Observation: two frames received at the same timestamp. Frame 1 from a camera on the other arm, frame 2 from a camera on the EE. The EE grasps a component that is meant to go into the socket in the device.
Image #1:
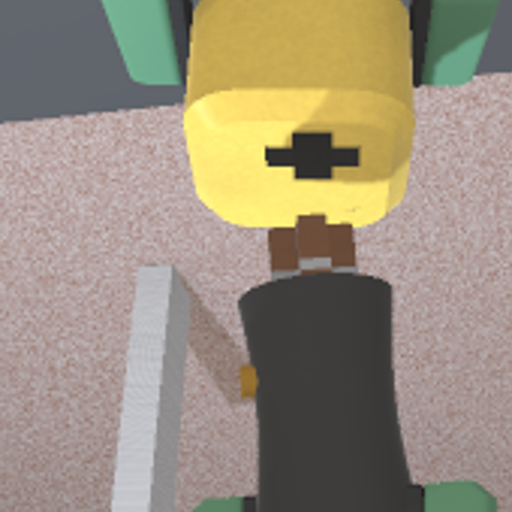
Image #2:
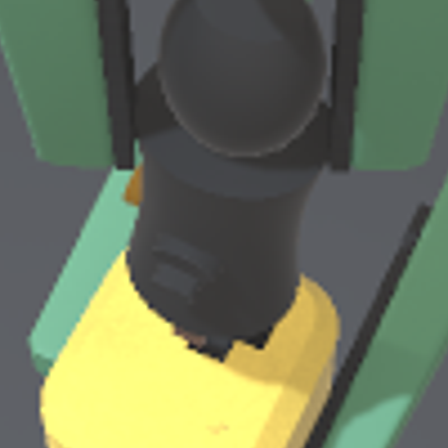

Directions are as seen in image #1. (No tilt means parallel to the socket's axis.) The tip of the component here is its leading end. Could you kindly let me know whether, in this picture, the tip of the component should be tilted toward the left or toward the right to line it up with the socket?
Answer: The tip should be tilted toward the right.

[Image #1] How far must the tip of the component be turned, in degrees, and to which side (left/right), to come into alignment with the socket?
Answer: 5 degrees, right

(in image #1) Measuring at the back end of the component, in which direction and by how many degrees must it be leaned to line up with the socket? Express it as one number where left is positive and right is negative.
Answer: +5°

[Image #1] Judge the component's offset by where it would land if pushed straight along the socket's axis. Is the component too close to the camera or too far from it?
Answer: Too far

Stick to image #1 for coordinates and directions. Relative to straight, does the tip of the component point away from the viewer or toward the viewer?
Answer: toward

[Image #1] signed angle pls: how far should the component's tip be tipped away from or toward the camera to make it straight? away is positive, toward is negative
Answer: +3°

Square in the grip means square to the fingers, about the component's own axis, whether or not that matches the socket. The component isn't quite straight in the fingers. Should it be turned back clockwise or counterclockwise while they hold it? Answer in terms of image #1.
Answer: It should be turned back counterclockwise, 25 degrees.
